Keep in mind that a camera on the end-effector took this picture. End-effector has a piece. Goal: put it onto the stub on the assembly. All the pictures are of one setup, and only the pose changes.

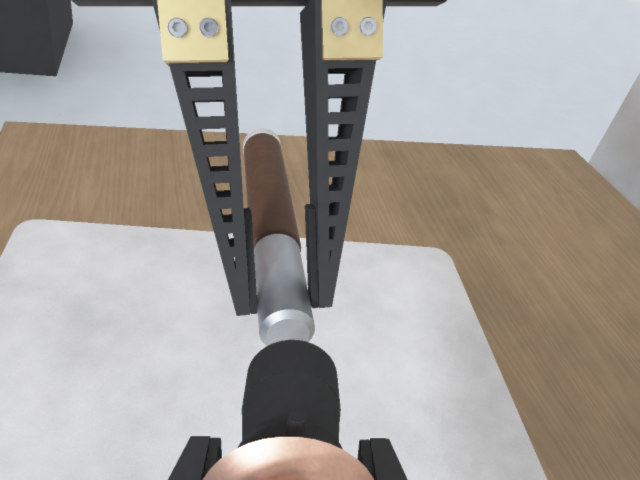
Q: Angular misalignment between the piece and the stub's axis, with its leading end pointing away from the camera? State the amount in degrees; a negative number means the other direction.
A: 12
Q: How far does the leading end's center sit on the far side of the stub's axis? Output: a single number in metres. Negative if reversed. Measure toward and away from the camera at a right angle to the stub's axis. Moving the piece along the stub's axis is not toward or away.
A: -0.0051
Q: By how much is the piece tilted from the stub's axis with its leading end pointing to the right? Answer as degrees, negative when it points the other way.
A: 6
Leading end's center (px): (292, 377)
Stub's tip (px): (287, 335)

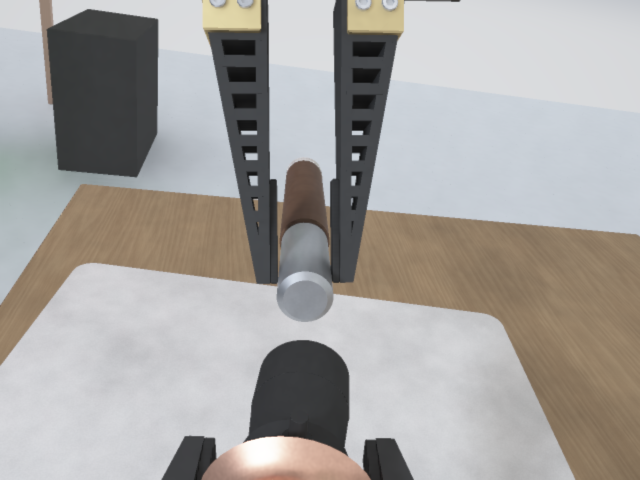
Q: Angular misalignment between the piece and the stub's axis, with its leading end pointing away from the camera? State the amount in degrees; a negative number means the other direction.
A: 0
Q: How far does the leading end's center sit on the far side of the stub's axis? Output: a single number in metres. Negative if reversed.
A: 0.0106
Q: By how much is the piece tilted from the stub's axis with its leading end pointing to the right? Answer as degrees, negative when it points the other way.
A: 5
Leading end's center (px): (304, 377)
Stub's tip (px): (305, 300)

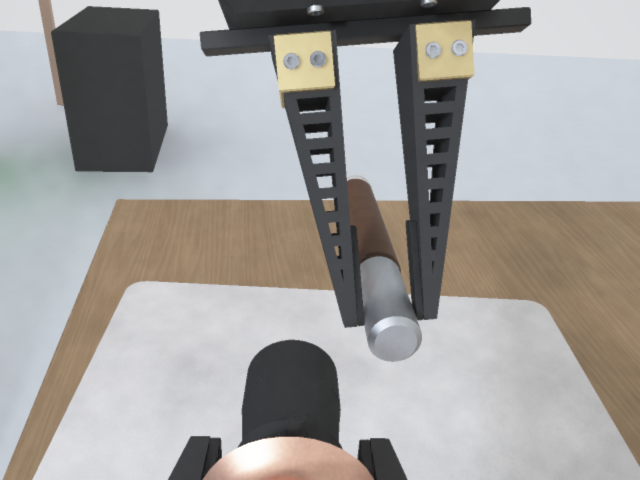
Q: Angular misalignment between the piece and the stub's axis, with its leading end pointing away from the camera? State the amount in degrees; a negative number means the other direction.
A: 3
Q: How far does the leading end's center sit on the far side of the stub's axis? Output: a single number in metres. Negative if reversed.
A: -0.0106
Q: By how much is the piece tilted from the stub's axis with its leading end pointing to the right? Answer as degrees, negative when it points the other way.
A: 0
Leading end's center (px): (292, 377)
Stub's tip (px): (395, 343)

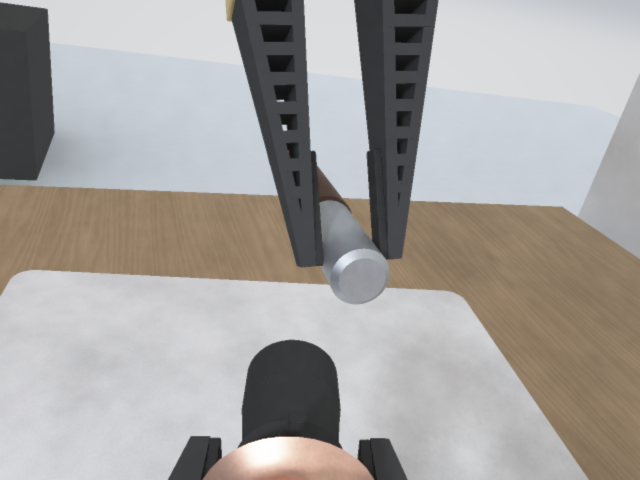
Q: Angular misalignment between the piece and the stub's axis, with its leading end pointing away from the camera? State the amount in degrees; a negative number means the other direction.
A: 4
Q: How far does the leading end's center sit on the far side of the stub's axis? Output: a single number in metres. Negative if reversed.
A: 0.0137
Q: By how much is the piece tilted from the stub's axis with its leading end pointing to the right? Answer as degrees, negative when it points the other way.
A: 9
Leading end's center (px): (292, 377)
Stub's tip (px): (362, 280)

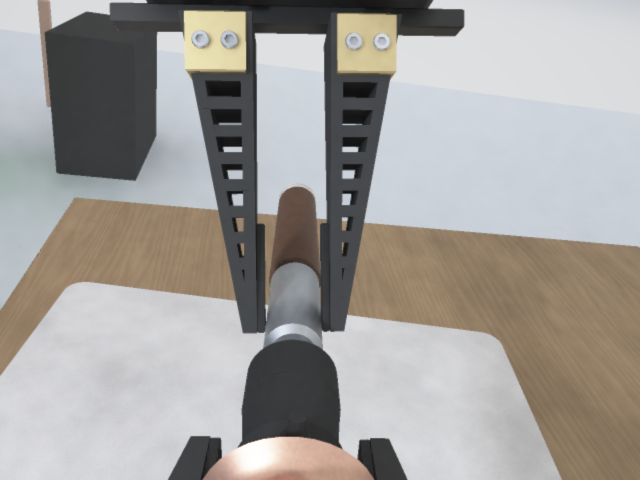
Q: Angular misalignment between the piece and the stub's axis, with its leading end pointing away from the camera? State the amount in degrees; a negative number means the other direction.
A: 0
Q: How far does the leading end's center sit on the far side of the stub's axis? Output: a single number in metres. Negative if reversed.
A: 0.0000
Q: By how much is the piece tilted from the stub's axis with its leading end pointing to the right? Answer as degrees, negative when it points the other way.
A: 0
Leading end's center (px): (292, 377)
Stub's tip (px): (292, 353)
